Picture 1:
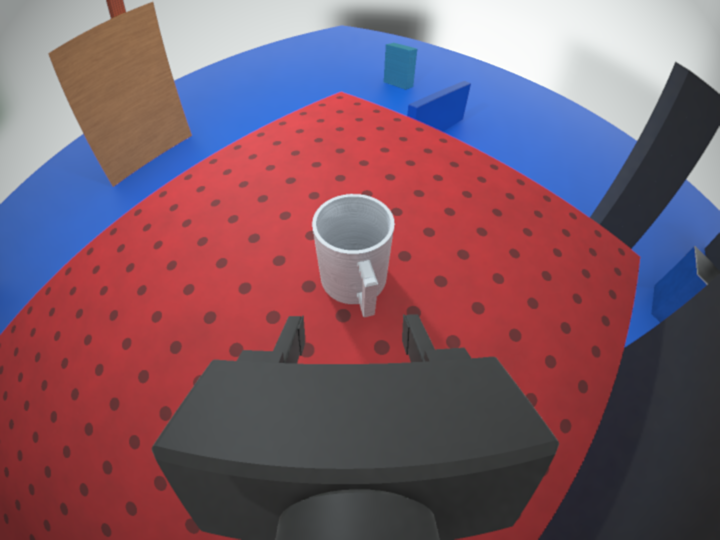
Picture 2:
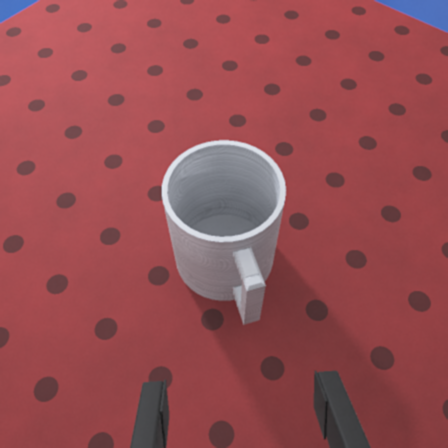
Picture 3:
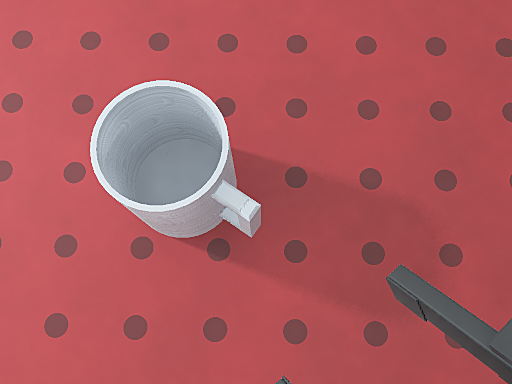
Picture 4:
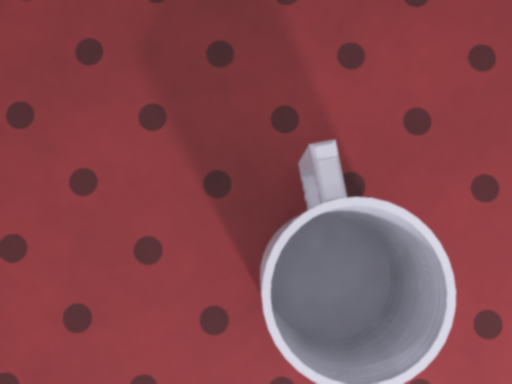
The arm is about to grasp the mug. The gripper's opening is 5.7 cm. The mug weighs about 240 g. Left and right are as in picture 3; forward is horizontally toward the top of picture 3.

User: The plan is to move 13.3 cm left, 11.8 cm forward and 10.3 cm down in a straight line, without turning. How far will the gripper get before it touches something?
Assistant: About 11.9 cm
